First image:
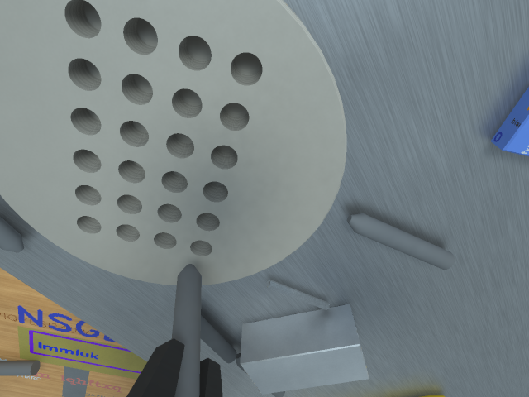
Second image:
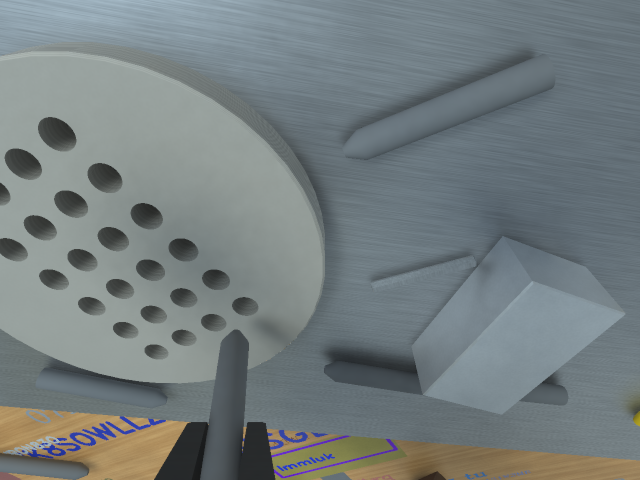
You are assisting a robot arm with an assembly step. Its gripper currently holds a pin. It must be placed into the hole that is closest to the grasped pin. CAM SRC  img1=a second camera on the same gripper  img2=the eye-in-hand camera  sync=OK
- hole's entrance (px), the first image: x=201, y=248
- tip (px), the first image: x=190, y=266
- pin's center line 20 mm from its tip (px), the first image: x=187, y=309
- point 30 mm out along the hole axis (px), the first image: x=187, y=307
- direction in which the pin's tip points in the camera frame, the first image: [-0.14, -0.60, 0.79]
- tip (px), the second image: x=236, y=333
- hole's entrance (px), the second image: x=245, y=306
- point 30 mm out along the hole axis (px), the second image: x=229, y=378
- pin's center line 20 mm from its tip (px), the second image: x=231, y=379
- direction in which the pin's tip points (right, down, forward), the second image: [-0.11, -0.50, 0.86]
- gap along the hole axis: 10 mm
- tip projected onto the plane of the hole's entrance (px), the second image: x=241, y=311
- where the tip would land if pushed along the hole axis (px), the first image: x=194, y=248
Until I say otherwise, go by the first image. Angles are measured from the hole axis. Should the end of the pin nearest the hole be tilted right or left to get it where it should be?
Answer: right
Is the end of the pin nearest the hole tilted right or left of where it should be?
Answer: left
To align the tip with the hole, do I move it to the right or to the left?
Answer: right
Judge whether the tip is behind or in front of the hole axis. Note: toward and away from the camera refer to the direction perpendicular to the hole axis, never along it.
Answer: behind
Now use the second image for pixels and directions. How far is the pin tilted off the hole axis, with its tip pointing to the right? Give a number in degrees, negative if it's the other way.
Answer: -5
